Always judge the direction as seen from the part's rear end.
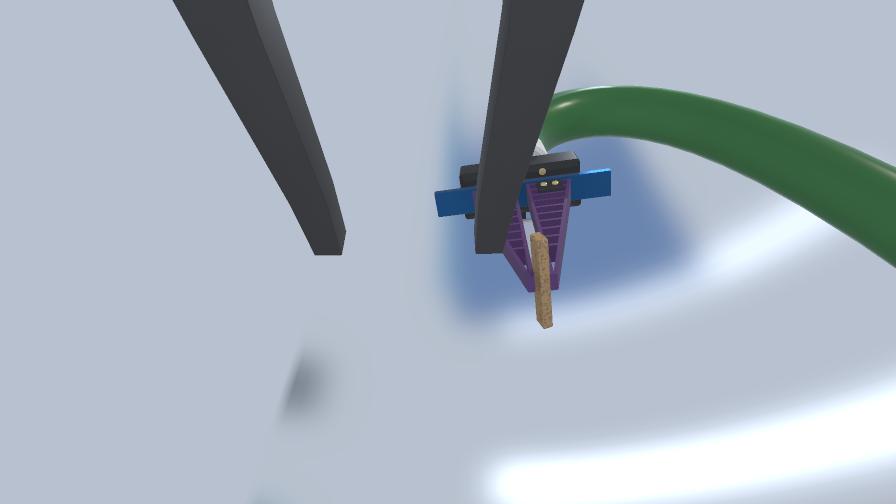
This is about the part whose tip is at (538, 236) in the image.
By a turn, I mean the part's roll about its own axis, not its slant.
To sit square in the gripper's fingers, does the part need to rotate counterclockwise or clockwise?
Counterclockwise
